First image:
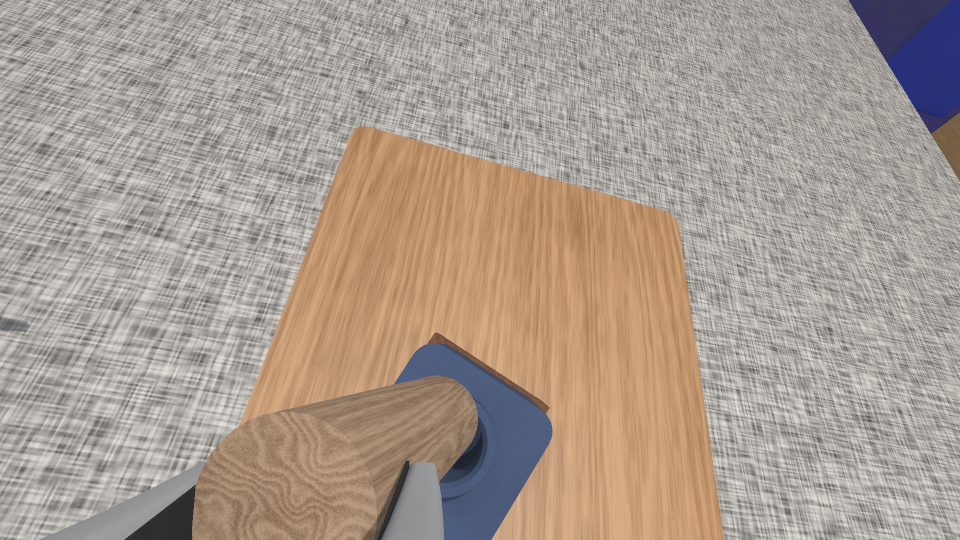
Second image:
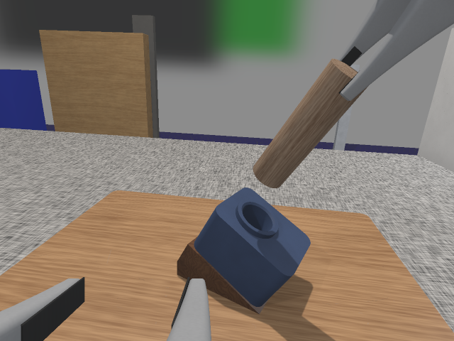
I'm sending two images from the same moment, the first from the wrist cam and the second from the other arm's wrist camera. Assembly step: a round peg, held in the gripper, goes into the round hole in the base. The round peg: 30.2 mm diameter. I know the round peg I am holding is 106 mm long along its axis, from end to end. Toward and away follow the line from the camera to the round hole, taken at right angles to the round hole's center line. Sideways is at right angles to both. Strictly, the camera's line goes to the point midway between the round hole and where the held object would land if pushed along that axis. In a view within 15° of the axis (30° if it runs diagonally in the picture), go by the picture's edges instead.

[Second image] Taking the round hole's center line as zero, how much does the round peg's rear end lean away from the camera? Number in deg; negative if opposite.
-8

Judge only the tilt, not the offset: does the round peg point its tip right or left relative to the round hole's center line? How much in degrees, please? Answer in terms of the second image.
Left, 3 degrees

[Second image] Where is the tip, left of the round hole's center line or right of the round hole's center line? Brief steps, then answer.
Tip at [267, 175], round hole at [258, 216]
Gap along the axis ≈ 47.1 mm
Pushed straight in, it lands at [243, 210]
Its miss has a component of 16.2 px left
Scale that way ≈ 1.02 px/mm
Offset = 16.2 / 1.02 = 15.9 mm
Answer: Left
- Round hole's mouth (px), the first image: [444, 443]
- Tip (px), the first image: [436, 418]
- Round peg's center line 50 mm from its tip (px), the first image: [394, 444]
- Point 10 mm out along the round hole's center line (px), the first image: [442, 448]
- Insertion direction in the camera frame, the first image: [-0.01, 0.15, 0.99]
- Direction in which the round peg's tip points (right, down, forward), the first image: [0.14, 0.15, 0.98]
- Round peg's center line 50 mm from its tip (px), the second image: [300, 134]
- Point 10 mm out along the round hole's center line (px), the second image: [263, 209]
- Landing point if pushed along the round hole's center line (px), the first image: [444, 403]
